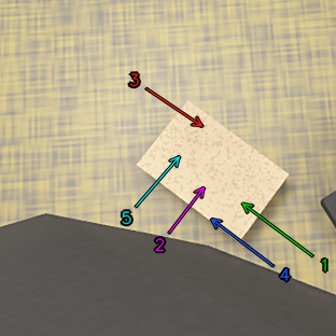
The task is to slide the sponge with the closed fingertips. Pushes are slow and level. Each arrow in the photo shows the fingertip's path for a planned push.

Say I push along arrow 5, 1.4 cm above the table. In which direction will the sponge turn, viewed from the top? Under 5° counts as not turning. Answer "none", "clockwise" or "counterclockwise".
clockwise
